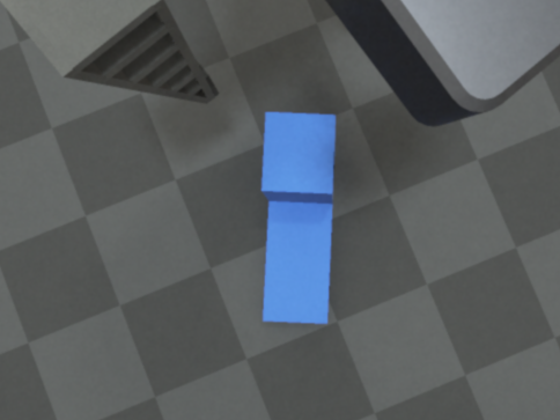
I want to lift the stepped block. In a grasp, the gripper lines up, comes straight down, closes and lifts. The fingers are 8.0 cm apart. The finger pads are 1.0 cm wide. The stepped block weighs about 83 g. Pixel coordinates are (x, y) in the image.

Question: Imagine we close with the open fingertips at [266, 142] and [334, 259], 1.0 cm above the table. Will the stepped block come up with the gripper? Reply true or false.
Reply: false
